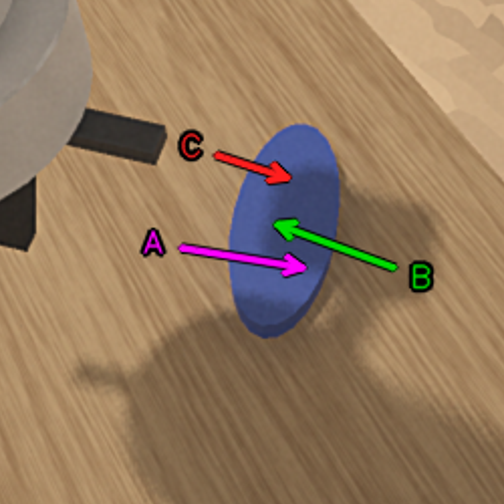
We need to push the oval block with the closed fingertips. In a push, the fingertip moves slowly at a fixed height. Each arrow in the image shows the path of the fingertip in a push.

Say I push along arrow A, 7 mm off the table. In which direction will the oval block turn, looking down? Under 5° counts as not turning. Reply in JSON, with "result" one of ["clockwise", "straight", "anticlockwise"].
{"result": "anticlockwise"}
